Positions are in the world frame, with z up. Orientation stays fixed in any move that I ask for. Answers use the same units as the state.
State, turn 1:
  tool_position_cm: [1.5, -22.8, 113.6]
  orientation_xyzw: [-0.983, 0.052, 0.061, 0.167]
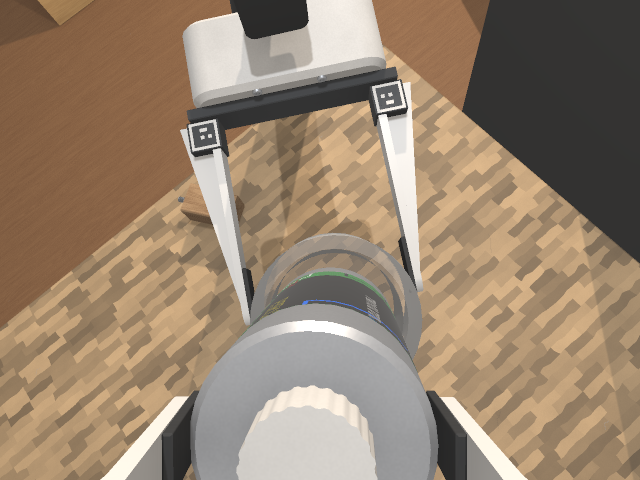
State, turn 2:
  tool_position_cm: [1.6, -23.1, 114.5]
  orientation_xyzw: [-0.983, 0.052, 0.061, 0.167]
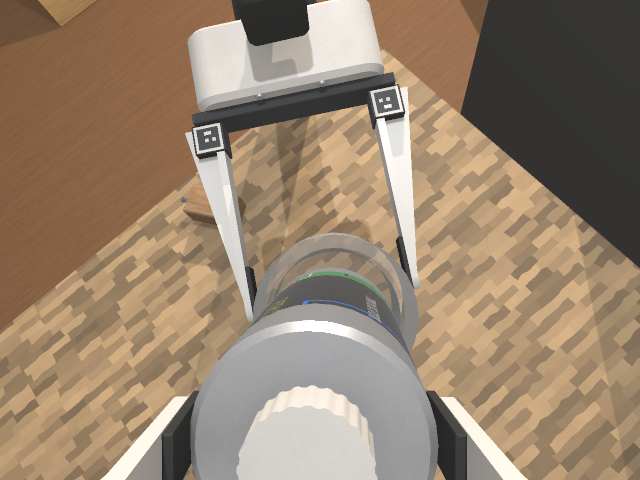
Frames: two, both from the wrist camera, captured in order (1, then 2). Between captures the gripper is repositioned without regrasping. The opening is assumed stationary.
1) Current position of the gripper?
[1.6, -23.1, 114.5]
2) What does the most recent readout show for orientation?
[-0.983, 0.052, 0.061, 0.167]
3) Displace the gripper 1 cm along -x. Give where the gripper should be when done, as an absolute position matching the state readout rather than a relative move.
[0.6, -23.1, 114.5]
